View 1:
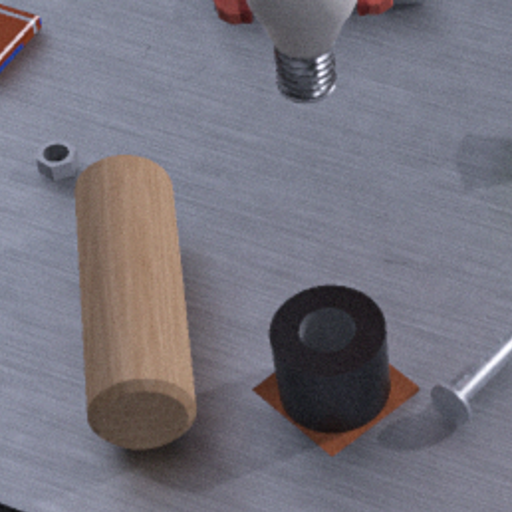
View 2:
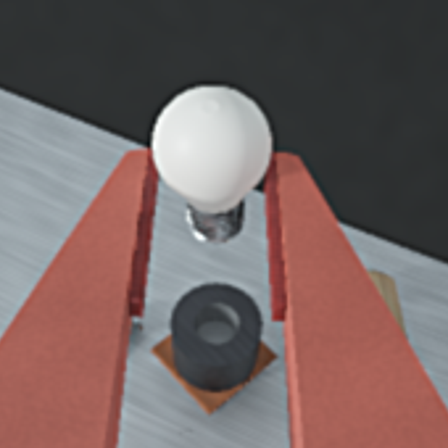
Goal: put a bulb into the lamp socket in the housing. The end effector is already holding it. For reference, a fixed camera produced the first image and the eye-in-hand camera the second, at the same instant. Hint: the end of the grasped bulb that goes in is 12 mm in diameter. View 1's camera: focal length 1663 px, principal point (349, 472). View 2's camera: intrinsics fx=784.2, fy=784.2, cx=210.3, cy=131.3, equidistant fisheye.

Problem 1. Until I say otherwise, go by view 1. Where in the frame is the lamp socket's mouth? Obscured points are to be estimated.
(327, 330)
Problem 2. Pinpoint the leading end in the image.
(306, 84)
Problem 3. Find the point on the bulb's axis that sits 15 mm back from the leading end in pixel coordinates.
(303, 24)
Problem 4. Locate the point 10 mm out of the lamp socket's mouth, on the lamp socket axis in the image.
(323, 301)
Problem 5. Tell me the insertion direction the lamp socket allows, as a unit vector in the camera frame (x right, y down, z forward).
[0.07, 0.56, 0.83]
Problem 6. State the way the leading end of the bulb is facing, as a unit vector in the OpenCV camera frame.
[0.01, 0.56, 0.83]
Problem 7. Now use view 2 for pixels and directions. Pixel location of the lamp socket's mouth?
(216, 323)
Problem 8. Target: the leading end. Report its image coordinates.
(216, 220)
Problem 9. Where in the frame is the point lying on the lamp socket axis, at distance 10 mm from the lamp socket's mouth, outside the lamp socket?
(217, 307)
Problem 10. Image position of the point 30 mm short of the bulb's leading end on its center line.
(211, 129)
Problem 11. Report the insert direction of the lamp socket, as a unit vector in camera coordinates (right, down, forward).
[-0.02, 0.63, 0.78]
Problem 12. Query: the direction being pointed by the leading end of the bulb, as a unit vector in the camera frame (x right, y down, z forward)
[0.04, 0.63, 0.77]
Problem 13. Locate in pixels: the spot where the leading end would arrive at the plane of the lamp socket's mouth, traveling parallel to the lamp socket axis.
(211, 347)
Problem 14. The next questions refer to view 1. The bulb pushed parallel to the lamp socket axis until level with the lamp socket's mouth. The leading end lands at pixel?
(332, 303)
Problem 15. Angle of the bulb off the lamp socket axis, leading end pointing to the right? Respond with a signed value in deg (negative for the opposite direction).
-3
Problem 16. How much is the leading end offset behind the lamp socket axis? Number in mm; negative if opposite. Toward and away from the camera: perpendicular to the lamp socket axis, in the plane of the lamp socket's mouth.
8
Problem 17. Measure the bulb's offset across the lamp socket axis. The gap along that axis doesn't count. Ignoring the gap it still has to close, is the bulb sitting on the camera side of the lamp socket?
No
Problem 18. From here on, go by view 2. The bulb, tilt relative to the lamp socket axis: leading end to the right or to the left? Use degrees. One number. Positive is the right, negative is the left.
3
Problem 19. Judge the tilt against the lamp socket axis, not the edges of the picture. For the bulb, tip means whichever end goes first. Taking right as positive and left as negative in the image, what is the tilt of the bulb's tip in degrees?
3°
